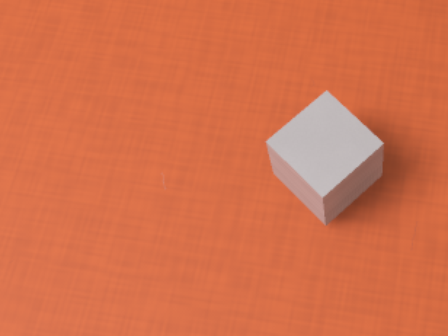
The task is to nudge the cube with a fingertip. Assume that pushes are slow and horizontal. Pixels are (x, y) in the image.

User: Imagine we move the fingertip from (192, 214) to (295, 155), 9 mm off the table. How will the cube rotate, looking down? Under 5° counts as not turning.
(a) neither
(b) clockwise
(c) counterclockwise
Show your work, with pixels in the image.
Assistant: In the image, it goes mostly right.
The center of mass is at (326, 159). Projected to the push's height, it's at (326, 166).
The push's line passes above the center of mass.
Pushing right, above the center of mass, turns it clockwise.
Answer: b
